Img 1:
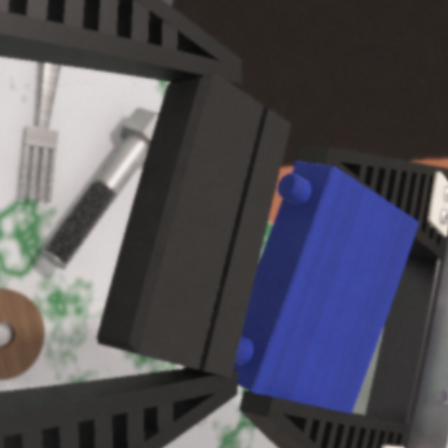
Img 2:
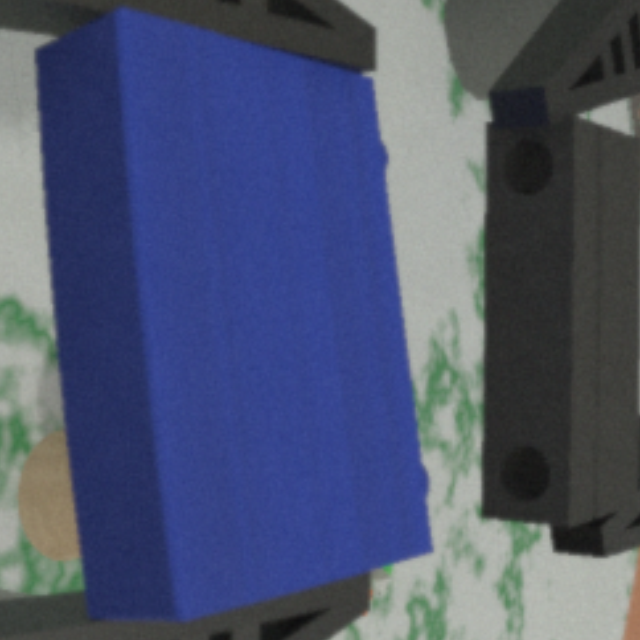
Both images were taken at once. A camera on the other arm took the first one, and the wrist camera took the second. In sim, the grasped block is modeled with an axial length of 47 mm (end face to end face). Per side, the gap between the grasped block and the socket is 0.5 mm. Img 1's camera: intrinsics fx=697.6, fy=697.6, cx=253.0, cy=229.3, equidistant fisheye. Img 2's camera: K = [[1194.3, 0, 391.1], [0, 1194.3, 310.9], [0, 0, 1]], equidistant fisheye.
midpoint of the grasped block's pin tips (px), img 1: (256, 264)
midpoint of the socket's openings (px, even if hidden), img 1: (239, 244)
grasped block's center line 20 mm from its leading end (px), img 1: (310, 287)
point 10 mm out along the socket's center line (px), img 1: (271, 259)
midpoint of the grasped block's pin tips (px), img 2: (390, 319)
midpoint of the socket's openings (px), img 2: (527, 320)
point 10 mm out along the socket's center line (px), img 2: (488, 319)
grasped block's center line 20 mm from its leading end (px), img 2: (284, 318)
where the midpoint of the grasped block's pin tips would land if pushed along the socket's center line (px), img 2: (459, 320)
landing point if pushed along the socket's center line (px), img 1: (205, 243)
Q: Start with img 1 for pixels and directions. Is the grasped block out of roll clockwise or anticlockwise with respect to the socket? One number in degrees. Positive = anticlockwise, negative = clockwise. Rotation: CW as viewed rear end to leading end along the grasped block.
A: 9
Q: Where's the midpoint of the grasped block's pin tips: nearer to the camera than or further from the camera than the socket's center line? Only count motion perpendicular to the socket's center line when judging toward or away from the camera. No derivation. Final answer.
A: further
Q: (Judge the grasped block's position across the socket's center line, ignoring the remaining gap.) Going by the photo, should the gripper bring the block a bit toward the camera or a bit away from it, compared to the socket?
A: A bit toward the camera, 9.8 mm.
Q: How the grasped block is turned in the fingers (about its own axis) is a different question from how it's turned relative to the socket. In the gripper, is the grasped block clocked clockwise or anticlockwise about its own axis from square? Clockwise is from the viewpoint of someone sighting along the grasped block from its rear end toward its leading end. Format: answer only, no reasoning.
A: anticlockwise
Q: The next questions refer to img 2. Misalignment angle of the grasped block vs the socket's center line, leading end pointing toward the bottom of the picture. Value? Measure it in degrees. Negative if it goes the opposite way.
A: 0
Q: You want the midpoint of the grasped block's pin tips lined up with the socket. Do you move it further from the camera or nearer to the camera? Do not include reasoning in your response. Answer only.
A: nearer
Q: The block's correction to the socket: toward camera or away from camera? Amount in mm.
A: Toward camera, 10.1 mm.
